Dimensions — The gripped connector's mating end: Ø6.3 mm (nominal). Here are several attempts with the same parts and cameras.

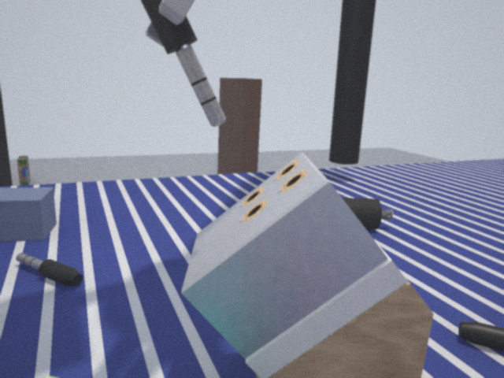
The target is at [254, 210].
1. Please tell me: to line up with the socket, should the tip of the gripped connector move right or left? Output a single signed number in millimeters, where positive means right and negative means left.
-11
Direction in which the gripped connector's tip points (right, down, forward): [0.41, 0.86, 0.28]

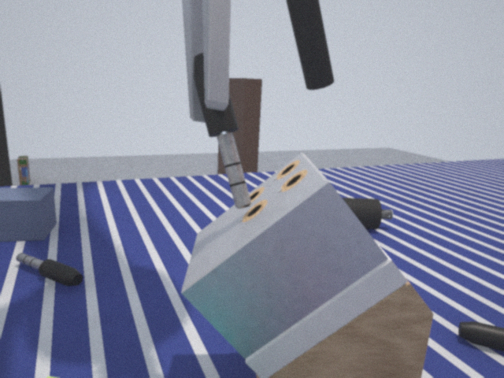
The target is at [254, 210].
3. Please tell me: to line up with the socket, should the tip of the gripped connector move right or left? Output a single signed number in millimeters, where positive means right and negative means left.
2
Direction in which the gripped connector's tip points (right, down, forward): [0.26, 0.97, 0.00]

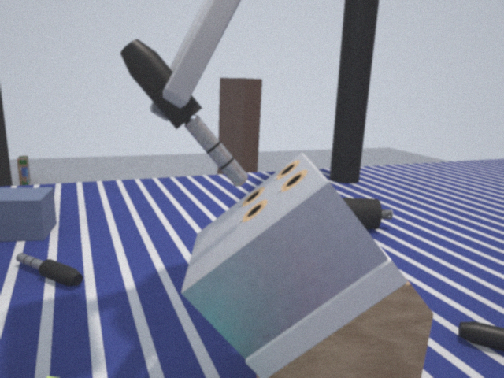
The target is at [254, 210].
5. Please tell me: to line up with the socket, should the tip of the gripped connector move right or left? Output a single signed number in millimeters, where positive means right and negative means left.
-3
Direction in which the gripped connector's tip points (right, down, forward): [0.62, 0.75, 0.22]

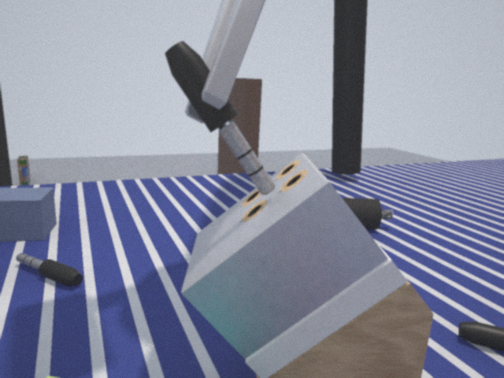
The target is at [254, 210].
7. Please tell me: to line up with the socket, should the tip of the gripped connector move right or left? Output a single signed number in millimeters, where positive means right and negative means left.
-9
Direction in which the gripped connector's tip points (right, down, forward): [0.55, 0.81, 0.20]

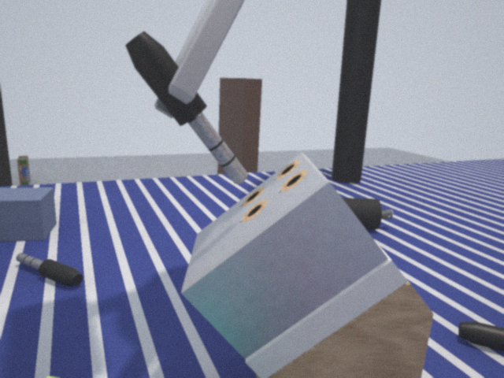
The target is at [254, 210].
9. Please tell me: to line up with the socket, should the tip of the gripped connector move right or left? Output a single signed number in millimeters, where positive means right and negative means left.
-4
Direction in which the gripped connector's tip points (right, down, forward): [0.56, 0.74, 0.37]

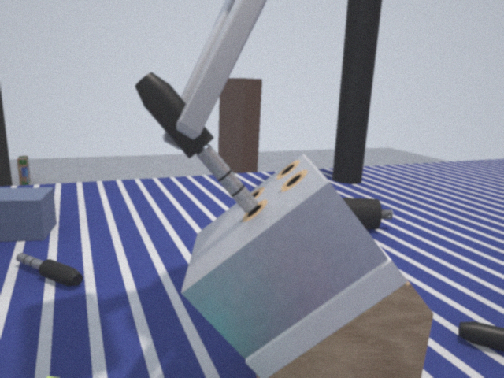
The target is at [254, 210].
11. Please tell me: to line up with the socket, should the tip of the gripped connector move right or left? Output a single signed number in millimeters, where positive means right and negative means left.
0
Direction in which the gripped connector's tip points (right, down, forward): [0.62, 0.75, 0.22]

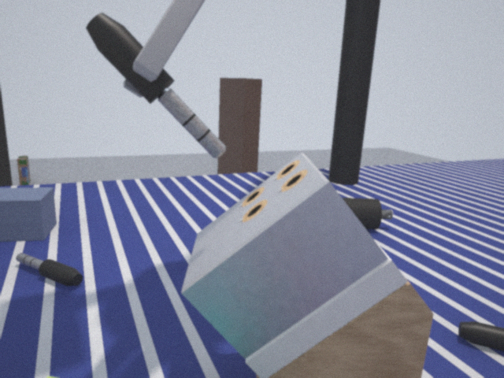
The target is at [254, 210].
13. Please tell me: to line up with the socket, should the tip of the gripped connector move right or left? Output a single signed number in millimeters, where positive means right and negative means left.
-4
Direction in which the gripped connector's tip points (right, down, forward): [0.66, 0.70, 0.27]

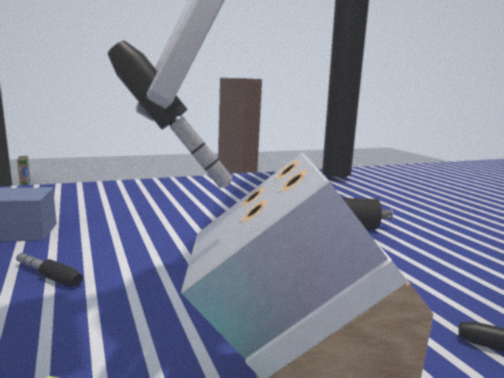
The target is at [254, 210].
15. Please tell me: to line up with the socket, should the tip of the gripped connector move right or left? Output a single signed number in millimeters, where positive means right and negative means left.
1
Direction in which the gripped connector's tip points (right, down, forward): [0.61, 0.77, 0.18]
